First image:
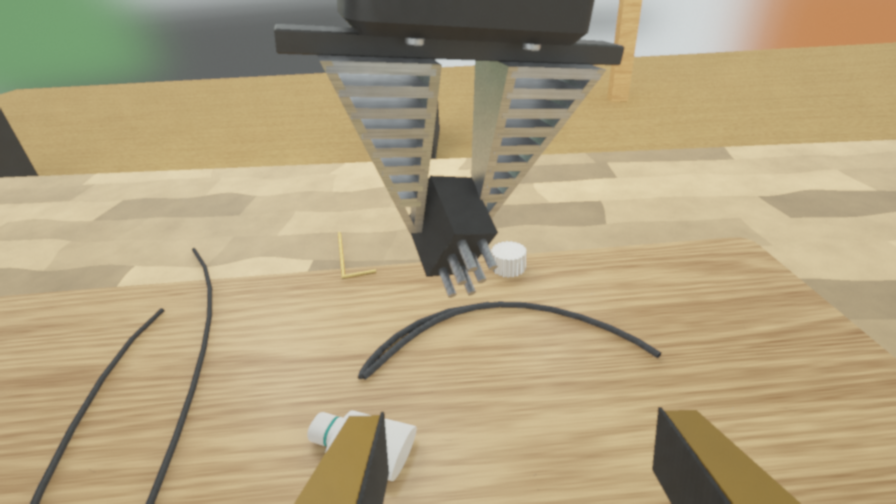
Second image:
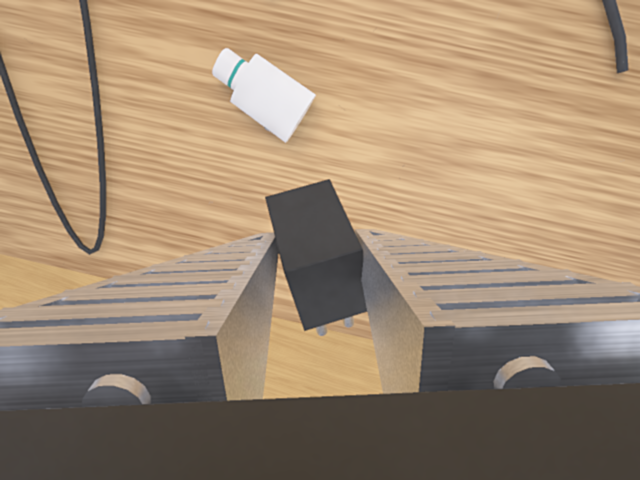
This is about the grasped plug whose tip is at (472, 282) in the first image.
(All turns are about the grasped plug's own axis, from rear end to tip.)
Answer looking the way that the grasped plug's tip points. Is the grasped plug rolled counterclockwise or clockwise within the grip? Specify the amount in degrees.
13 degrees counterclockwise

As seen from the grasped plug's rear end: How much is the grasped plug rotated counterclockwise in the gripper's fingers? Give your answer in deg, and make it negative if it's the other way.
13
